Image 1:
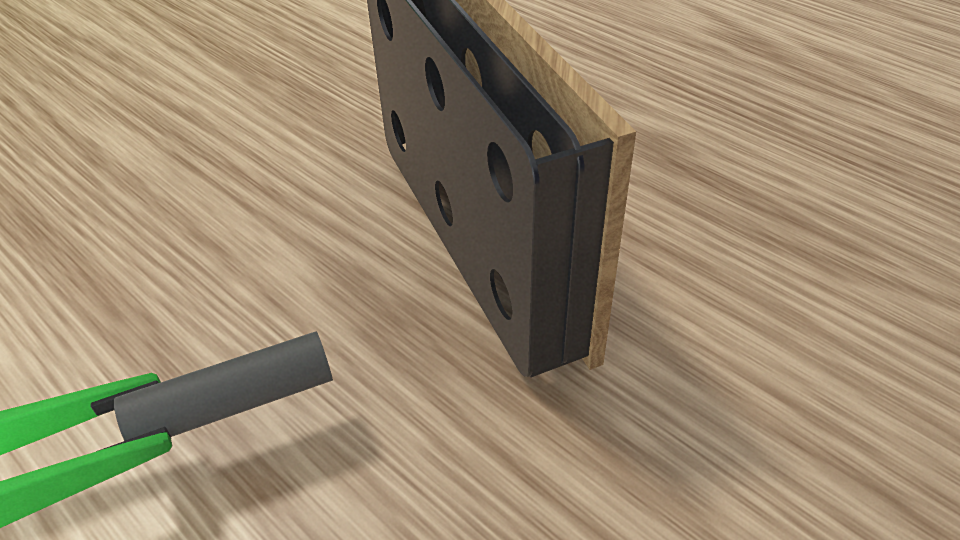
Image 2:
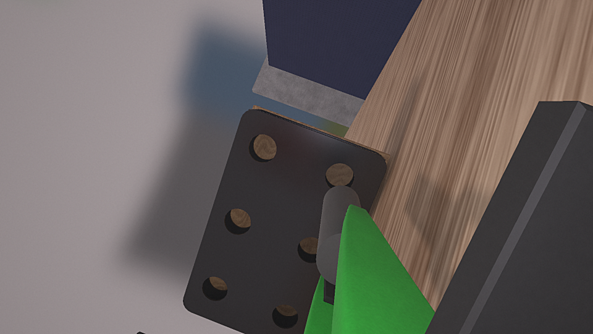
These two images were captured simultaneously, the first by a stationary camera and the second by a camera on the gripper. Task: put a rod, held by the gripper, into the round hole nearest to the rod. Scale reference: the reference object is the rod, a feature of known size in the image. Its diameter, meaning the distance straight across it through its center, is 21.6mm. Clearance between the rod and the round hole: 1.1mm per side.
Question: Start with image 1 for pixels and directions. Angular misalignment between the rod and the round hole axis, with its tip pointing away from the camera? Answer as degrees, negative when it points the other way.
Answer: 0

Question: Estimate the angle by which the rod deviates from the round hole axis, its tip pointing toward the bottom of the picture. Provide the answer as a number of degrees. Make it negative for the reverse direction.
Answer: 0

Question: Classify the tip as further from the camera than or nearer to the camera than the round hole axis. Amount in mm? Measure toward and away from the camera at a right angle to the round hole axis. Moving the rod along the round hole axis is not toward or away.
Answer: 1 mm nearer

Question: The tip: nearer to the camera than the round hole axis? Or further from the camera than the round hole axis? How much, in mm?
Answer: 1 mm nearer
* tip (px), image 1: (324, 355)
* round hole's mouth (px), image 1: (500, 294)
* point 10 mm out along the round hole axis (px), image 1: (480, 301)
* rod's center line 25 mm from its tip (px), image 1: (264, 376)
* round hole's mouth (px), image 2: (339, 177)
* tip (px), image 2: (341, 203)
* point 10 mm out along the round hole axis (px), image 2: (339, 180)
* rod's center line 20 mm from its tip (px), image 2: (341, 212)
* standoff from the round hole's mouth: 81 mm
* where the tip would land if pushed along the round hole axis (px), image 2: (339, 176)
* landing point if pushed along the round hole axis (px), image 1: (501, 295)

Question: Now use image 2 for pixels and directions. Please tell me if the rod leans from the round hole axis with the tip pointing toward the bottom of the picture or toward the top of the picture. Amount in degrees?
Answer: 0°
